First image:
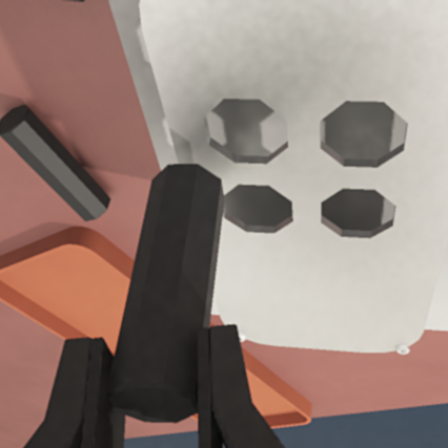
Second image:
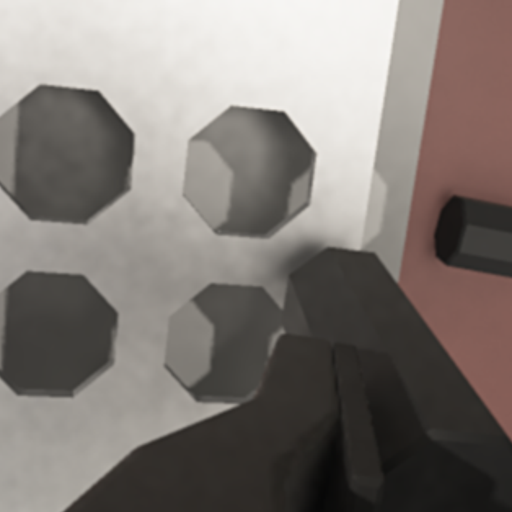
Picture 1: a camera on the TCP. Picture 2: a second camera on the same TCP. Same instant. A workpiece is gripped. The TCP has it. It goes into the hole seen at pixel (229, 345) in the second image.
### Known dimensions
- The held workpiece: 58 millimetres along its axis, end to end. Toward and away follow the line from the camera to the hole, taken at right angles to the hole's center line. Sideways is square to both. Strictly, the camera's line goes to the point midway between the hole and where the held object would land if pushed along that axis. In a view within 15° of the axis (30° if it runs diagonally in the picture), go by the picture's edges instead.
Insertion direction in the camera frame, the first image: [0.13, -0.84, 0.53]
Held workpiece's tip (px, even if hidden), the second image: [340, 303]
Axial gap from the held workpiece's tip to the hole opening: 0.0084 m
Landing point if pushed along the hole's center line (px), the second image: [326, 286]
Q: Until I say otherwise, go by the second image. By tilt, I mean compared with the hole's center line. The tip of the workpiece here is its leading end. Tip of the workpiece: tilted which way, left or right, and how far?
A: 5° to the right
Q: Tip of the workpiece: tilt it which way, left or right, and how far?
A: 5° to the left
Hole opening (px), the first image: [246, 133]
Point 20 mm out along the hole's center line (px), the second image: [251, 397]
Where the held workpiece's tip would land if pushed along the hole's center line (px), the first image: [195, 163]
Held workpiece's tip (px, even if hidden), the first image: [189, 187]
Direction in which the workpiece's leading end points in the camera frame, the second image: [-0.11, -0.26, 0.96]
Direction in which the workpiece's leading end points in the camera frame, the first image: [0.05, -0.82, 0.57]
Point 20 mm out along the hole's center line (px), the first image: [232, 196]
